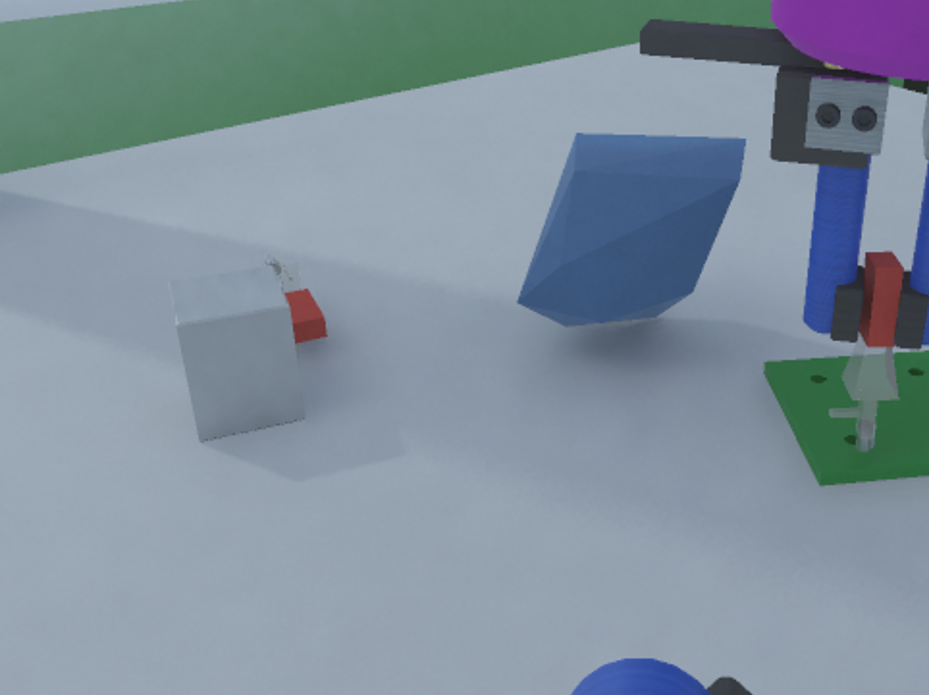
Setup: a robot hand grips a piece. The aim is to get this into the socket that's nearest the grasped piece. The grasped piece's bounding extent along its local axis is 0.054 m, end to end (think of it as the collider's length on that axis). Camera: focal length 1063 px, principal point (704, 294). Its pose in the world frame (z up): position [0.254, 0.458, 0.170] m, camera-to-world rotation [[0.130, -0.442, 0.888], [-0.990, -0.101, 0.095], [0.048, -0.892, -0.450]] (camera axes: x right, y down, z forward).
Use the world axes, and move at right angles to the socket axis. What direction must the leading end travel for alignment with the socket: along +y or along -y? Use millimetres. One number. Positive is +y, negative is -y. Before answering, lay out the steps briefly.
Move right ≈ -3.0 mm, along [-0.07, -1.00, 0.00]
Move farther from the camera ≈ 7.8 mm, along [1.00, -0.07, 0.00]
y: -3.0 × -1.0 + 7.8 × -0.07 = 2.5 mm
=> 2.5

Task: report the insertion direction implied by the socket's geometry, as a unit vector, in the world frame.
[0.00, 0.00, -1.00]

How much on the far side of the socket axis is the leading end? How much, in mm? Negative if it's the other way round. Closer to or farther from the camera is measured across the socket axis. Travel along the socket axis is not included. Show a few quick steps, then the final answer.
Leading end at (863, 448), socket at (852, 439)
Gap along the axis ≈ 3.0 mm
Pushed straight in, it lands at (861, 457)
Its miss has a component of 16.2 px closer to the camera
Scale that way ≈ 2.08 px/mm
Offset = 16.2 / 2.08 = 7.8 mm
=> -7.8

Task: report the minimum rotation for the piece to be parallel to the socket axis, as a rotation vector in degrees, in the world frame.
[1, -2, 0]

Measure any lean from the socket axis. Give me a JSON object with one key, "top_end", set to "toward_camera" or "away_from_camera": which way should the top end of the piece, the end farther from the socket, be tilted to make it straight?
{"top_end": "toward_camera"}

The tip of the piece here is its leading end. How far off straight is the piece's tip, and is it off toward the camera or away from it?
2°, toward the camera

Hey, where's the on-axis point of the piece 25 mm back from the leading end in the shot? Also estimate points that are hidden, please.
(872, 365)

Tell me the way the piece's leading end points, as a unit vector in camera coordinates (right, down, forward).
[-0.04, 0.91, 0.41]

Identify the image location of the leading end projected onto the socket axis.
(854, 430)

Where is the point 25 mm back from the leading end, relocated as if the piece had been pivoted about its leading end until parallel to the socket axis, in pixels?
(874, 367)
